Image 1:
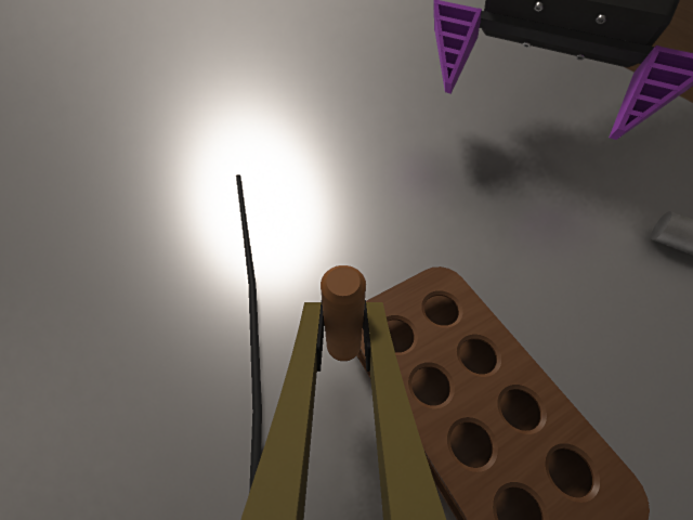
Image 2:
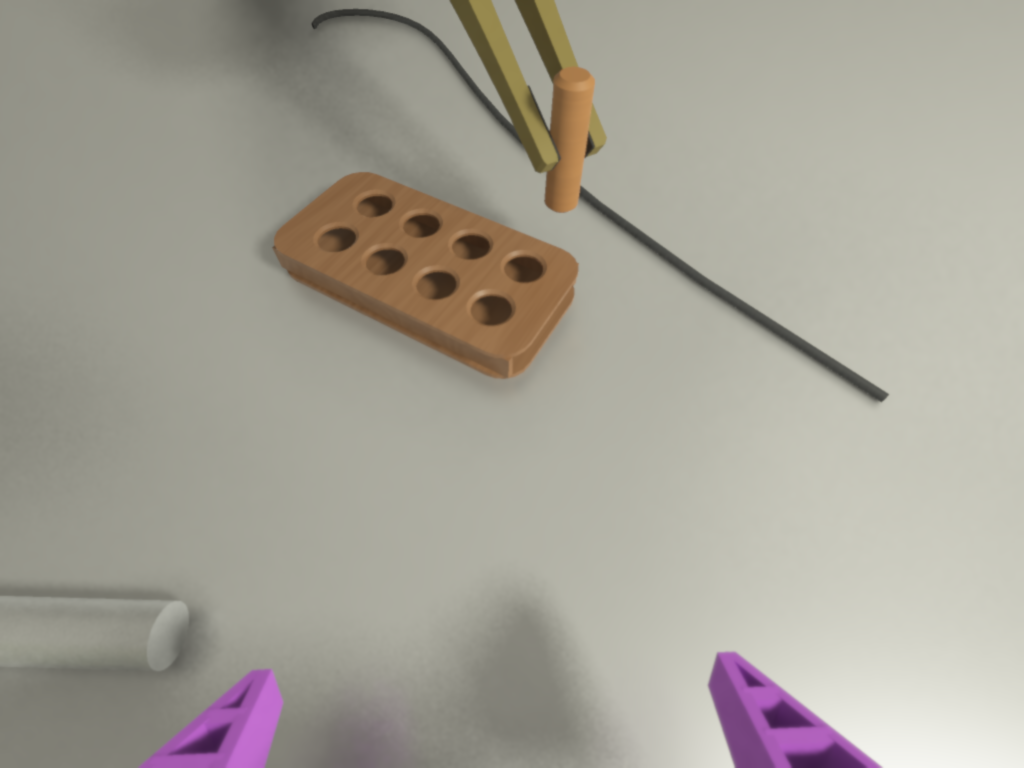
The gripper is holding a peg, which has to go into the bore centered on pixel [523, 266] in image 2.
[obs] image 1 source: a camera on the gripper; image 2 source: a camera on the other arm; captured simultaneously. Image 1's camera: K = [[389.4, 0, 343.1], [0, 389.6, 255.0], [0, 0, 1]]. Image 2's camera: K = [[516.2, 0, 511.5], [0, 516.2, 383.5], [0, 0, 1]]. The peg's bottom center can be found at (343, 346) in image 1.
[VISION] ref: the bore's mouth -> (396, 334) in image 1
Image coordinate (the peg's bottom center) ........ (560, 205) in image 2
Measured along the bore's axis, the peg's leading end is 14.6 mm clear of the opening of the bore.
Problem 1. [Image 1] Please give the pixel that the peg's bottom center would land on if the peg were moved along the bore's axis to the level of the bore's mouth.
(343, 358)
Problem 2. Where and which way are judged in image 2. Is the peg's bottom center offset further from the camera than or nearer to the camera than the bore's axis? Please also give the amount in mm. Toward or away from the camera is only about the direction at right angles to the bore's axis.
further, 24.0 mm
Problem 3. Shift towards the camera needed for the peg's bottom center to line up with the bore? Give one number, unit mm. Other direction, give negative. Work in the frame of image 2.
24.0
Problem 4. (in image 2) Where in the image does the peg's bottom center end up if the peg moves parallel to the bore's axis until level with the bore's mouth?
(557, 231)
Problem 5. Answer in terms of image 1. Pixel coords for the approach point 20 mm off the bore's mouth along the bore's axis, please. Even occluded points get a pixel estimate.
(401, 316)
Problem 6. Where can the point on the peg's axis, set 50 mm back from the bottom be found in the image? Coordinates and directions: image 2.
(573, 87)
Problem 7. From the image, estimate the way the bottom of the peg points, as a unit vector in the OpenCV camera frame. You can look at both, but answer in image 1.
[0.00, 0.57, 0.82]
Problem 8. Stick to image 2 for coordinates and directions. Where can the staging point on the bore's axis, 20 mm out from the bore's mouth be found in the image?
(525, 230)
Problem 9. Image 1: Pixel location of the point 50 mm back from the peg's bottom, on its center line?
(343, 288)
